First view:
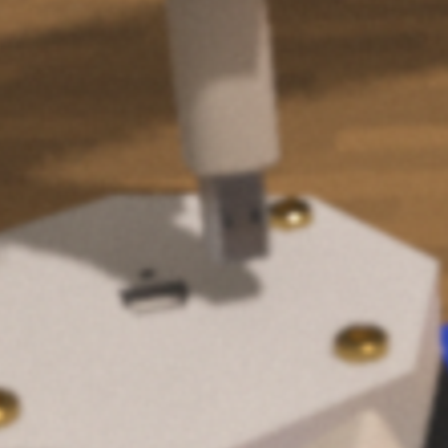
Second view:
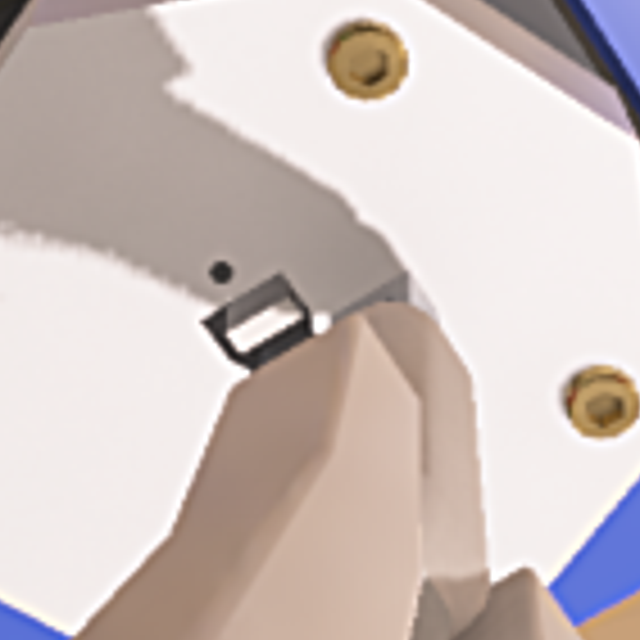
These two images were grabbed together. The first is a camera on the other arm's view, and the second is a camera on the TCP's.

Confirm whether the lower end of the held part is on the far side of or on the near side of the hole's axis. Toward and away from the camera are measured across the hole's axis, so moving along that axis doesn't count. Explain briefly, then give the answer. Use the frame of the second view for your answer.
The second view: tip at [392, 326], hole at [264, 329]
The first view: tip at [240, 254], hole at [155, 297]
Let g be the gap along the axis, d the offset away from the second view's camera, and s the offset to the right in the second view
s ≈ 11.0 mm
In the second view it looks -0.1 mm out along the axis: 0.46 g + 0.88 d - 0.06 s = -0.1
In the first view it looks 4.1 mm out along the axis: 0.9 g - 0.41 d - 0.17 s = 4.1
Solving: g = 5.6 mm, d = -2.3 mm
=> near side
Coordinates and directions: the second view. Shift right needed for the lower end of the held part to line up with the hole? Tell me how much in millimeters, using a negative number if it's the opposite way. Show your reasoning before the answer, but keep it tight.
Tip at [392, 326], hole at [264, 329]
Gap along the axis ≈ 5.6 mm
Pushed straight in, it lands at [389, 296]
Its miss has a component of 126.3 px right
Scale that way ≈ 11.51 px/mm
Offset = 126.3 / 11.51 = 11.0 mm
=> -11.0
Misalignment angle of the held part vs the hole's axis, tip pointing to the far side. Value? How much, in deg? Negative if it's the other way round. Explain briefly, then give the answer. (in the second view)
Tip at [392, 326]
10 mm back along its center line: [391, 369]
If it were straight, that would be at [400, 384]
The difference has a component of 14.3 px to the near side
At about 11.06 px/mm, that's 14.3 / 11.06 = 1.3 mm
Its tail end leans asin(1.3 / 10) = 7° that way, so its tip points to the far side
=> 7
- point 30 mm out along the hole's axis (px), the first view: [132, 73]
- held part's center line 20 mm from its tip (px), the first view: [224, 98]
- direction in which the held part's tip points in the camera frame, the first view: [0.07, 0.96, 0.26]
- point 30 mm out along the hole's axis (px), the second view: [265, 519]
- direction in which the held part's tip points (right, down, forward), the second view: [0.00, -0.22, 0.98]
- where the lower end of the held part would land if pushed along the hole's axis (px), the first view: [244, 295]
